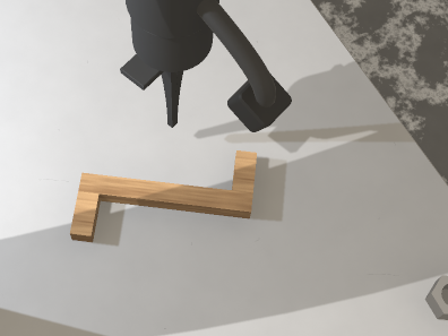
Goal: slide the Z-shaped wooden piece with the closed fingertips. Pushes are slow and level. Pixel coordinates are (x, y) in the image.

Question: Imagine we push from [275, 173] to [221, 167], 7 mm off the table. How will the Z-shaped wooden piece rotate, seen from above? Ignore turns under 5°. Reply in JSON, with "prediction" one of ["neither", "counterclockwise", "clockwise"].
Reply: {"prediction": "counterclockwise"}
